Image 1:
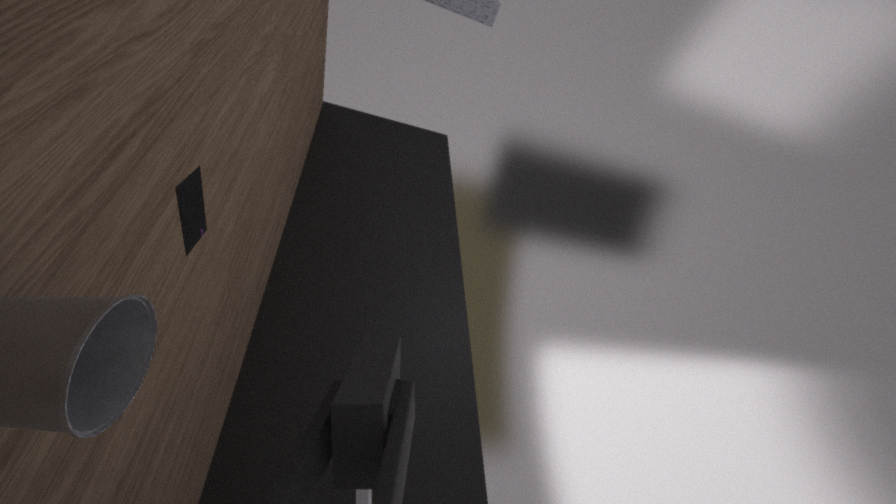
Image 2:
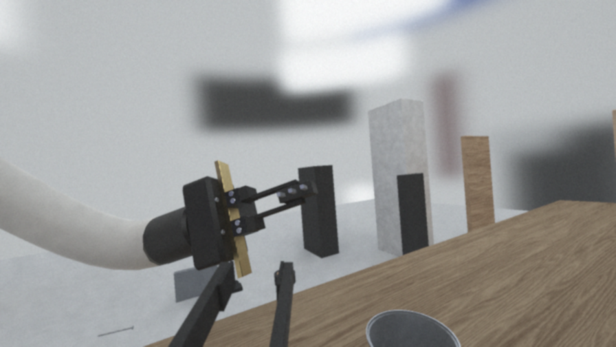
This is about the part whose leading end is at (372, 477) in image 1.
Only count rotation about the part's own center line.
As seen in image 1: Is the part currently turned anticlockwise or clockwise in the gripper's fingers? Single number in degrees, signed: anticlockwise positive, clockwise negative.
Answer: 1.8
